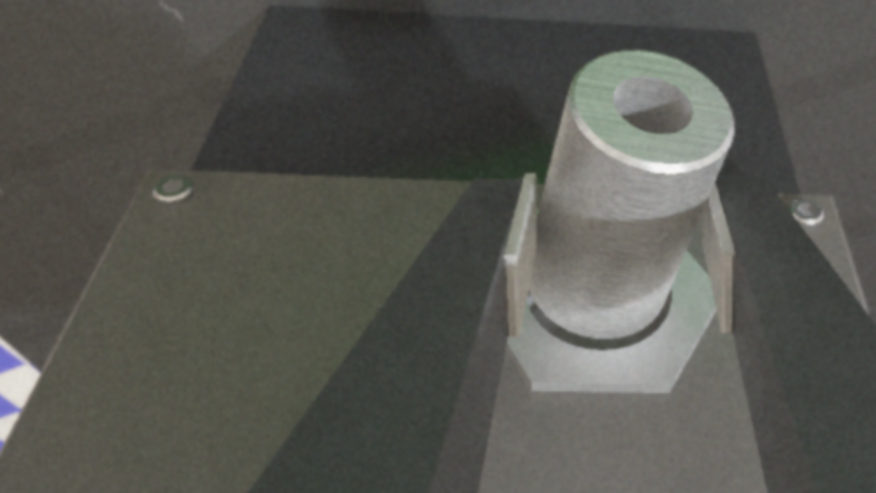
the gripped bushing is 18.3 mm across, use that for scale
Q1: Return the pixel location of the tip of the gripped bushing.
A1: [596, 274]
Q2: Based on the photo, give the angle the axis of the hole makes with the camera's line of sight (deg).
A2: 41.2°
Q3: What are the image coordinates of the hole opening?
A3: [599, 289]
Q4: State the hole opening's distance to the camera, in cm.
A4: 12.8 cm
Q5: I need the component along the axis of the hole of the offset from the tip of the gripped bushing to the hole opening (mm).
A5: 1.5 mm
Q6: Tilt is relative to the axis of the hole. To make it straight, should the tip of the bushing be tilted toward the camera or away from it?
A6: The tip should be tilted 4.5° toward the camera.
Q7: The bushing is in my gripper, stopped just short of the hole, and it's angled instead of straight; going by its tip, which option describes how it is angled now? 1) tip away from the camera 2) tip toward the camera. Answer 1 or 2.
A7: 1
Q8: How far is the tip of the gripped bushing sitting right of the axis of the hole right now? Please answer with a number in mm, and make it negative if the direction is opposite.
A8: -0.5
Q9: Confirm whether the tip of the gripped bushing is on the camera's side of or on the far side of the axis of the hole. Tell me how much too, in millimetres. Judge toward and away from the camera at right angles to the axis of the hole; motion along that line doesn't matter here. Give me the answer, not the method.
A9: Far side, 1.0 mm
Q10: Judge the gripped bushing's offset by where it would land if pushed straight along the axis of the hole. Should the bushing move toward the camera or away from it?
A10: toward
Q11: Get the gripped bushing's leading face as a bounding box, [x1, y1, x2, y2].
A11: [525, 217, 666, 338]
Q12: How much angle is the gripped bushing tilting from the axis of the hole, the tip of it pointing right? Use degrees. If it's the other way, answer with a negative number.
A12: -7.4
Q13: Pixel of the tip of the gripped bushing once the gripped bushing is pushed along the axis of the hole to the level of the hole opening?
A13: [595, 282]
